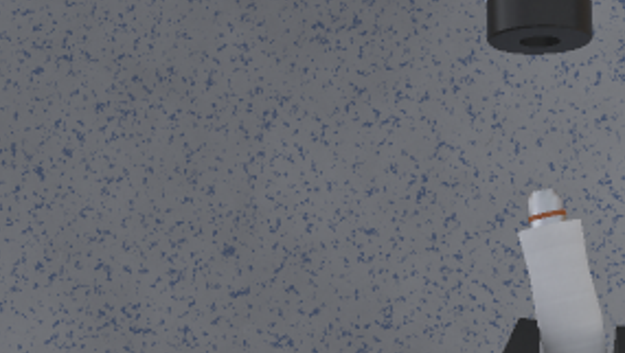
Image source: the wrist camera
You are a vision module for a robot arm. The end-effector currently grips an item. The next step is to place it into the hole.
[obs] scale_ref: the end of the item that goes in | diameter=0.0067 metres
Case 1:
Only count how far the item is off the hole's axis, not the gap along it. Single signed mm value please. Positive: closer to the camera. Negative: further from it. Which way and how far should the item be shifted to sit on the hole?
-2
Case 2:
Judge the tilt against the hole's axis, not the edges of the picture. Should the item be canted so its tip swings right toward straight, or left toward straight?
Right
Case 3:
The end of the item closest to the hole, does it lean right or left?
It leans left.
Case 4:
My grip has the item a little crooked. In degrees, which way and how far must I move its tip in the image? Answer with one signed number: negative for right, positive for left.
-10°
